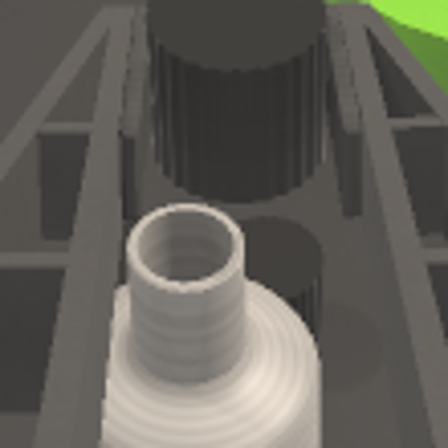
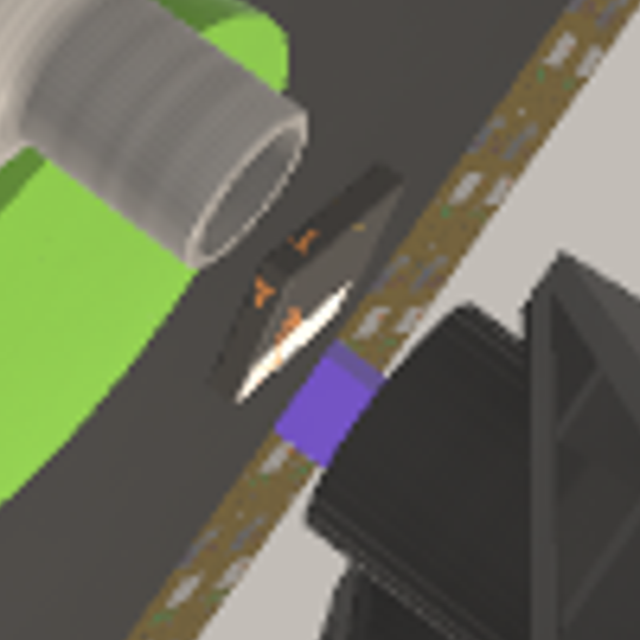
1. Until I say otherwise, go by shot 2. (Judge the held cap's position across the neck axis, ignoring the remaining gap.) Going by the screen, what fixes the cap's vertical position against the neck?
Bring it higher
